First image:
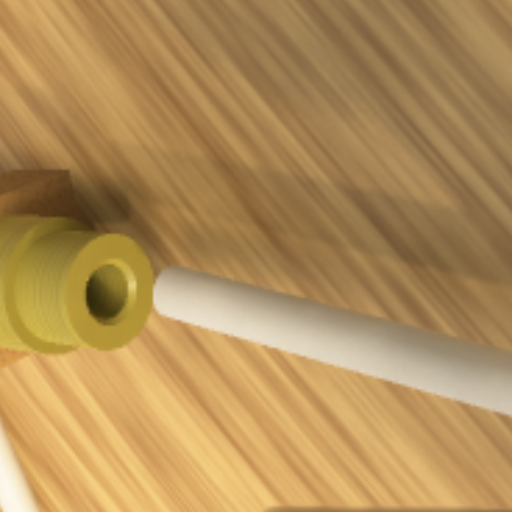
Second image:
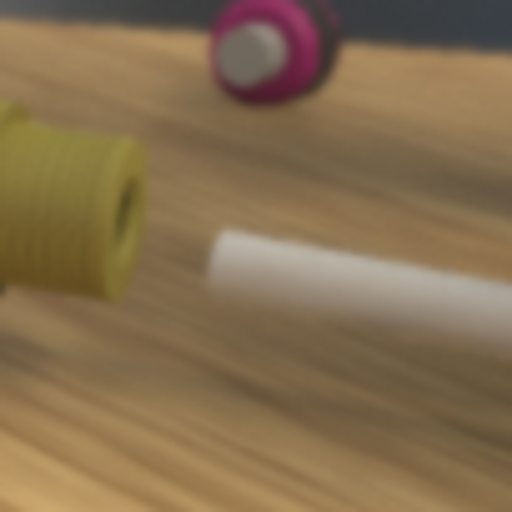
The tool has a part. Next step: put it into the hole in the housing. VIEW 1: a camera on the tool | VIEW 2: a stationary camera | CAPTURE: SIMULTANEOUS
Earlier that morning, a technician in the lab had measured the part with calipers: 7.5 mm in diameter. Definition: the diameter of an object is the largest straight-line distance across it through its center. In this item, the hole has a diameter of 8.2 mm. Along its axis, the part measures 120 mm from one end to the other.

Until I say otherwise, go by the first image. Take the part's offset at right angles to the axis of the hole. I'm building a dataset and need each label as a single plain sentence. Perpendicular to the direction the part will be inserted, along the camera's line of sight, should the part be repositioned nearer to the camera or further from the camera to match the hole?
It should be repositioned nearer to the camera.

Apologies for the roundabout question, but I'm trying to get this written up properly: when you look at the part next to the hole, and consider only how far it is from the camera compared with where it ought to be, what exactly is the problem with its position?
It's too far from the camera

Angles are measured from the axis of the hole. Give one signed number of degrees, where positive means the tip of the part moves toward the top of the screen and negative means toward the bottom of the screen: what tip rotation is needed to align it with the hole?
-6

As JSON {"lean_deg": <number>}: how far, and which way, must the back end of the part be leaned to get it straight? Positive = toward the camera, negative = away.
{"lean_deg": 3}

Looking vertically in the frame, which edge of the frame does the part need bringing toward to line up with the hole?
The bottom edge

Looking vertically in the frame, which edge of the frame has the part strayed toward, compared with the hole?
The top edge
